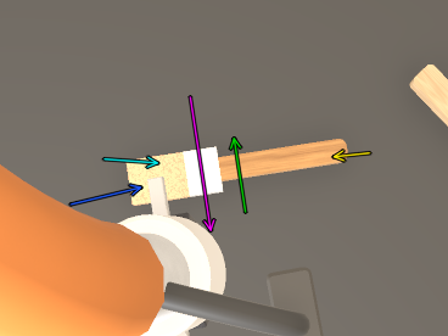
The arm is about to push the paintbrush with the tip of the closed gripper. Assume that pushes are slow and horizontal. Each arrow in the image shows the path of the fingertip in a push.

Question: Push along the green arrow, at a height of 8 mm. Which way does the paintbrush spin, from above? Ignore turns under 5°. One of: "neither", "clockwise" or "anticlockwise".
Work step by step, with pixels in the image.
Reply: The push goes from (245, 212) to (234, 138).
In the image, it goes mostly up.
The center of mass is at (223, 169).
The push's line passes right of the center of mass.
Pushing up, right of the center of mass, turns it counterclockwise.
Answer: anticlockwise
